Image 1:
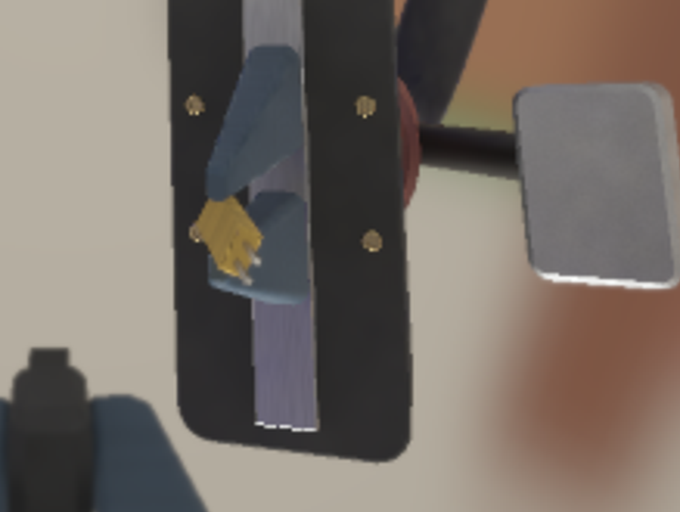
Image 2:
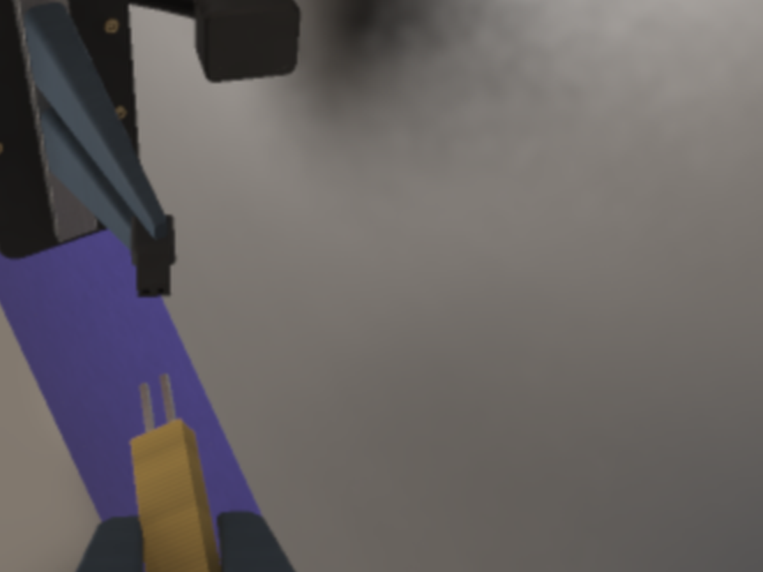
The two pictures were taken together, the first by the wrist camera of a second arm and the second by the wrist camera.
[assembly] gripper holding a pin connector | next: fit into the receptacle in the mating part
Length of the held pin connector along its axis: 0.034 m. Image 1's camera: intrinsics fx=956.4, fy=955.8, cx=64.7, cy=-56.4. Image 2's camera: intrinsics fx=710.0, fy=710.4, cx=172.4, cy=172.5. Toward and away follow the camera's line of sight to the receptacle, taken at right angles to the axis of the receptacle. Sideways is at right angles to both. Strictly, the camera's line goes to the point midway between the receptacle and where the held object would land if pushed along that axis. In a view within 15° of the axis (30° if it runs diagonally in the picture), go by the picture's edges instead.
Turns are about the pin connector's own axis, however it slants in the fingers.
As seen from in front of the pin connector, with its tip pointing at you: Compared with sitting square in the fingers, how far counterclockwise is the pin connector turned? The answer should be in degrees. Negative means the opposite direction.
-26
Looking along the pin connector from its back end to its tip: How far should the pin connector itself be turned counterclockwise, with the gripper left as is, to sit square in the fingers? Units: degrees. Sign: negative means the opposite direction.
-26
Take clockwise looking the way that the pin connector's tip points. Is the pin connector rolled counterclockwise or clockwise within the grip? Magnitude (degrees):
26° counterclockwise
